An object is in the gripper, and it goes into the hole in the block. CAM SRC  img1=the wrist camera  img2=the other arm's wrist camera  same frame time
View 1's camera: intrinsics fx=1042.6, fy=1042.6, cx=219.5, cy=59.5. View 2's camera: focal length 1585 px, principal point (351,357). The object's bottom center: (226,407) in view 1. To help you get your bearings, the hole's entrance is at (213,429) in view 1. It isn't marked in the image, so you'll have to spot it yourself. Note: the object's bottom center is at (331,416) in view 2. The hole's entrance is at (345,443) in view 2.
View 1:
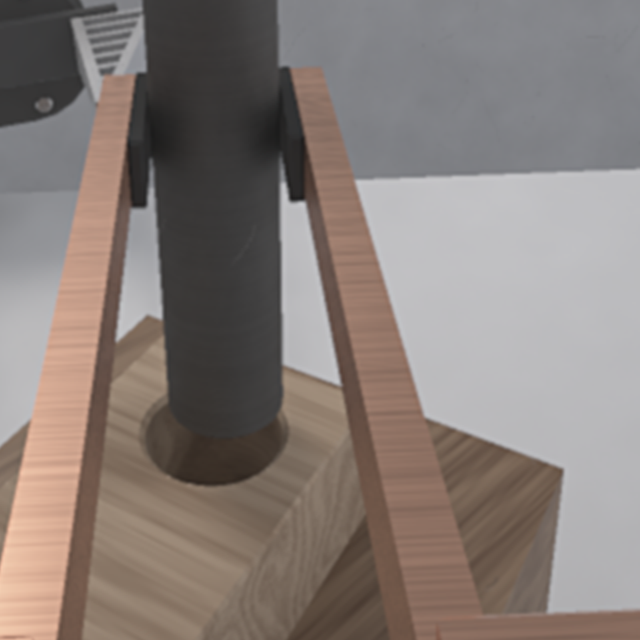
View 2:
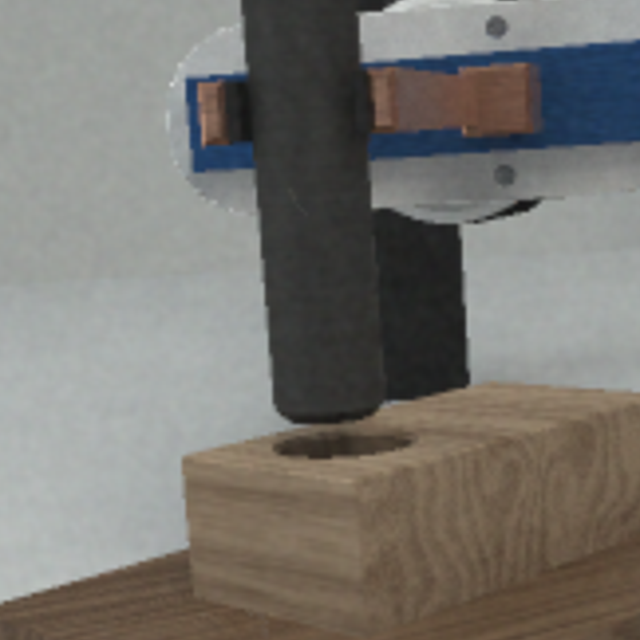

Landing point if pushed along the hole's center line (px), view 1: (226,429)
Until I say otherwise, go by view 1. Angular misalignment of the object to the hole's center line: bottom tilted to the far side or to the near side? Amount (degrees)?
0°
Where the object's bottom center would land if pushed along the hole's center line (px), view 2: (333,443)
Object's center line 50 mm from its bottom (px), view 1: (214,119)
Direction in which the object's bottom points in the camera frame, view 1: [0.03, 0.93, 0.37]
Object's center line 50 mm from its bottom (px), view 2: (307,105)
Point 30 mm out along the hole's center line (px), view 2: (331,258)
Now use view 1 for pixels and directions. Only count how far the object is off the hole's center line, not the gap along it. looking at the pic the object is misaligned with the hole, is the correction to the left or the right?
to the left
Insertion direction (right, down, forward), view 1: [0.03, 0.92, 0.38]
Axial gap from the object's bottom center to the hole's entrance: 4.5 mm
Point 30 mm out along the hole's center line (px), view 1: (206,269)
